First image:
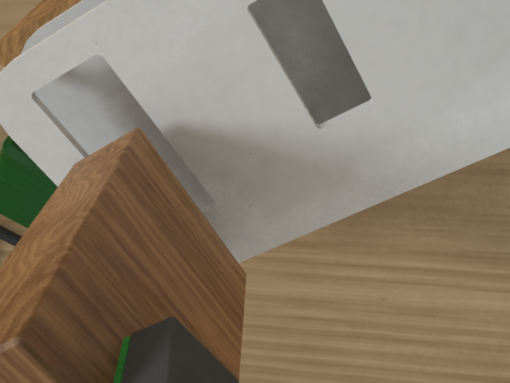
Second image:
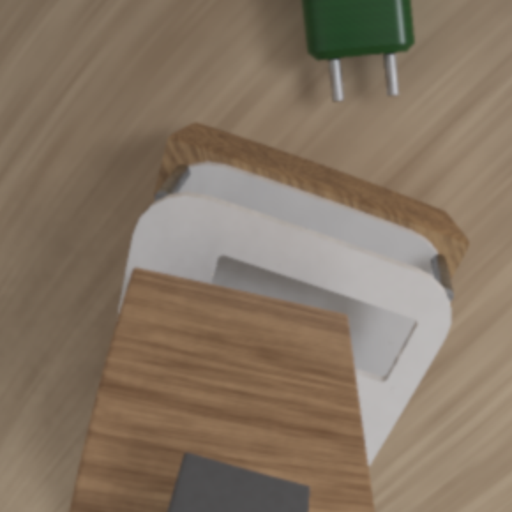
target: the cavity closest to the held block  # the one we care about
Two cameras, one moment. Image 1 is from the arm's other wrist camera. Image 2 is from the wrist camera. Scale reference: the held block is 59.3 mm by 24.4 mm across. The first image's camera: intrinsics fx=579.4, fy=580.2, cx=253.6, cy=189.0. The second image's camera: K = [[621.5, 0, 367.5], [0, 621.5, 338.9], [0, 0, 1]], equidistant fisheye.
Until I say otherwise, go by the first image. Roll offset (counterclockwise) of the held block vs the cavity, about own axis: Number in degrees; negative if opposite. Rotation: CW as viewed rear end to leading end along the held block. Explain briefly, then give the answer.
Across its leading end, its midline runs from (107, 147) to (214, 288)
Matched to the cavity, that would run from (108, 146) to (213, 288)
So it's rolled about 1° counterclockwise
So: 1

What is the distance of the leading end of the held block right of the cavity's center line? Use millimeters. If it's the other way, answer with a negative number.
15.3

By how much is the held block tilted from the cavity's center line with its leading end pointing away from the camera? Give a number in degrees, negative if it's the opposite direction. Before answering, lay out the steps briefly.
Leading end at (164, 222)
50 mm back along its center line: (128, 333)
If it were straight, that would be at (137, 356)
The difference has a component of 18.3 px toward the camera
At about 2.76 px/mm, that's 18.3 / 2.76 = 6.6 mm
Its rear end leans asin(6.6 / 50) = 8° that way, so its leading end points away from the camera
So: 8

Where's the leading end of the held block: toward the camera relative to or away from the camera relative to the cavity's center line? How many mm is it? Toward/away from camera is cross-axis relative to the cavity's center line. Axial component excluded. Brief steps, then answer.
The first image: leading end at (164, 222), cavity at (129, 153)
The second image: leading end at (232, 323), cavity at (306, 322)
Let g be the gap along the axis, d the offset away from the first image's camera, and s the offset to the right in the first image
s ≈ 15.3 mm
In the first image it looks 16.6 mm out along the axis: 0.57 g + 0.82 d - 0.06 s = 16.6
In the second image it looks 3.1 mm out along the axis: 0.57 g - 0.71 d + 0.41 s = 3.1
Solving: g = 11.3 mm, d = 13.5 mm
So: 13.5 mm away

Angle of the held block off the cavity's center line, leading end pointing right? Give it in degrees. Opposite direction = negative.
4

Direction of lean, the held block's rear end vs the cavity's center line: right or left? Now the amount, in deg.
4° left
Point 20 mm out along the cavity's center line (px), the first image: (116, 192)
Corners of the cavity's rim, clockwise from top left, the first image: (28, 94), (99, 52), (217, 205), (153, 235)
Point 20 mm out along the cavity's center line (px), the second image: (300, 365)
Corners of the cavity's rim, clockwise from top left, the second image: (219, 253), (419, 320), (385, 383), (198, 324)
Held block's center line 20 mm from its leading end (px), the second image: (228, 374)
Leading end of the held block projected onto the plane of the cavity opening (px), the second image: (239, 301)
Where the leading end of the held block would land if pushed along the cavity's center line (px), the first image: (168, 200)
